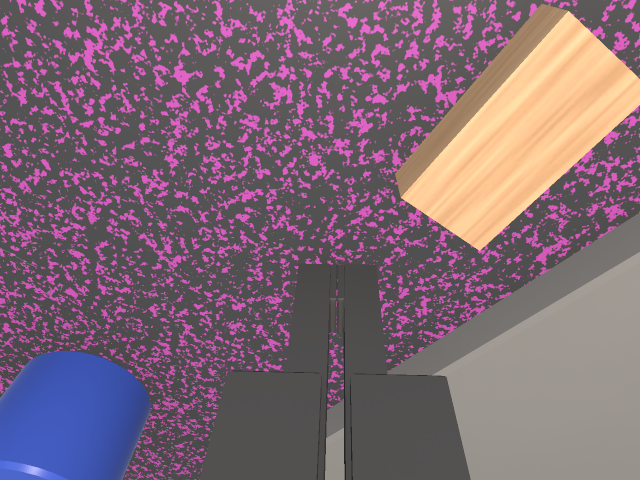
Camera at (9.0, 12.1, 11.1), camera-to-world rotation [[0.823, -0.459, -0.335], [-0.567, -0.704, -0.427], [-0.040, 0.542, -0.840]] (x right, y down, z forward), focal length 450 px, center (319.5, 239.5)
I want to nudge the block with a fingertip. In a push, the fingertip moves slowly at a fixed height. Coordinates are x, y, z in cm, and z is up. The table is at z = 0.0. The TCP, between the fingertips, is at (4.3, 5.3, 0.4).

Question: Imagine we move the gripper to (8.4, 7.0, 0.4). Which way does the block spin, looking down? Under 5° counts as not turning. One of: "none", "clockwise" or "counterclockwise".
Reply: clockwise

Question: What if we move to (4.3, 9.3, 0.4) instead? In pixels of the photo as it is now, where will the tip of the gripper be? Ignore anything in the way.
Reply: (250, 176)

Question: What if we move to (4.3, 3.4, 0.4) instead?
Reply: (369, 320)
